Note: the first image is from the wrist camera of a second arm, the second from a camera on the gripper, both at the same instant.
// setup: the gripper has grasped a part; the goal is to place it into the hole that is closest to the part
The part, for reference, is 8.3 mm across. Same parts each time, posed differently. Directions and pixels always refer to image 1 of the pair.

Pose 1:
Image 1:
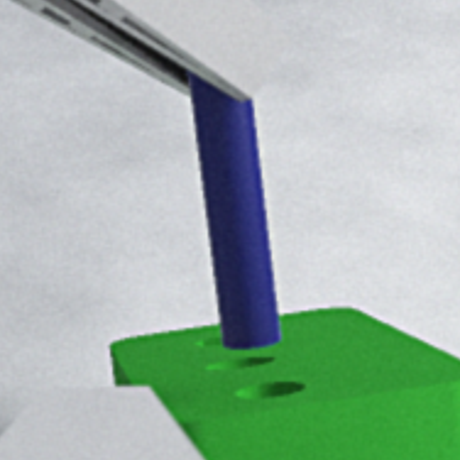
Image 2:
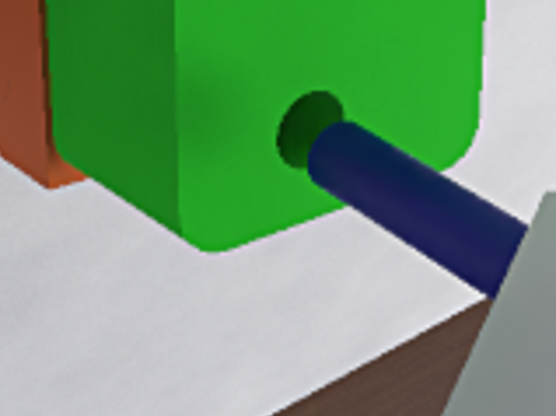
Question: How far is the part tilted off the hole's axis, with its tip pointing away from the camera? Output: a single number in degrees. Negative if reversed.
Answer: 4
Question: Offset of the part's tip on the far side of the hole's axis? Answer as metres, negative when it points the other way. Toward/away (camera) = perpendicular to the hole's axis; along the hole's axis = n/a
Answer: -0.0004
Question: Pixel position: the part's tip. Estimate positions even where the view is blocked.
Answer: [251, 341]
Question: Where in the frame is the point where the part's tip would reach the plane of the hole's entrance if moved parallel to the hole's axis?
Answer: [258, 392]

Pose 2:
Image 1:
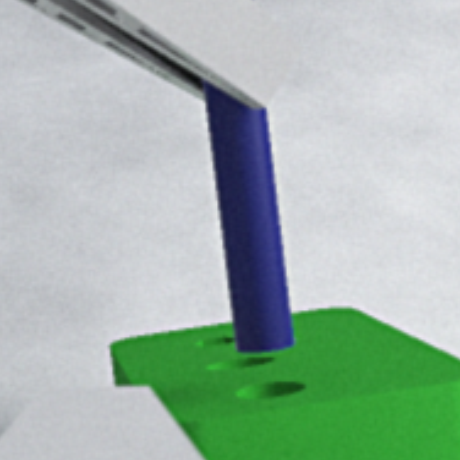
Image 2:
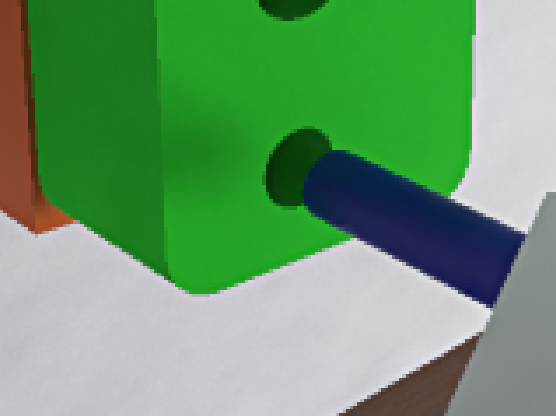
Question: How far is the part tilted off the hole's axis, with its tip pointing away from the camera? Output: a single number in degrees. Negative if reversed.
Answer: 0
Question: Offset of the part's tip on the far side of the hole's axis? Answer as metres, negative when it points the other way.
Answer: 0.0000
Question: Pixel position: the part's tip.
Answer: [265, 347]
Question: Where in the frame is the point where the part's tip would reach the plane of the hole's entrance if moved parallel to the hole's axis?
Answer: [270, 390]

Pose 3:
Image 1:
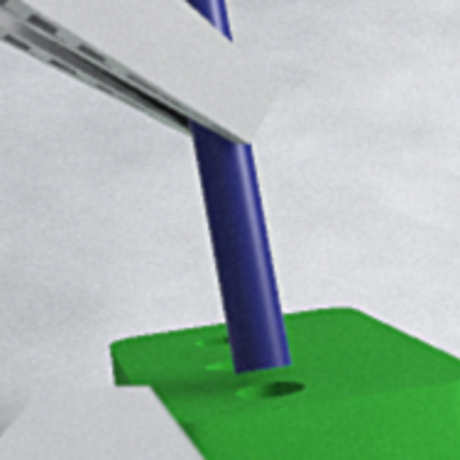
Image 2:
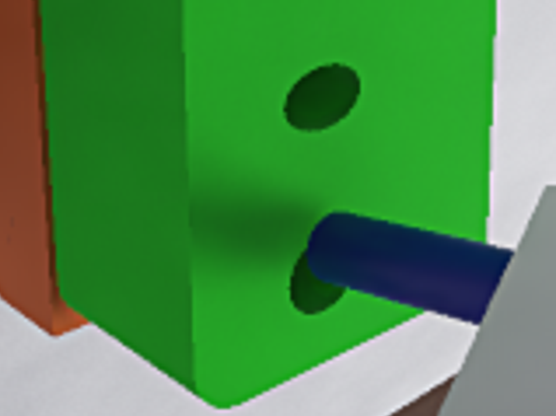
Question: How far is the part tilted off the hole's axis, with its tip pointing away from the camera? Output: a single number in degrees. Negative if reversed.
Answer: -11
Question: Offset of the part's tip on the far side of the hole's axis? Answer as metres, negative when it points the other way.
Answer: 0.0043
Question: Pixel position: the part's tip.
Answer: [263, 369]
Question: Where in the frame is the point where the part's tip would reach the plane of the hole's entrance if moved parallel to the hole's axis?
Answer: [265, 384]
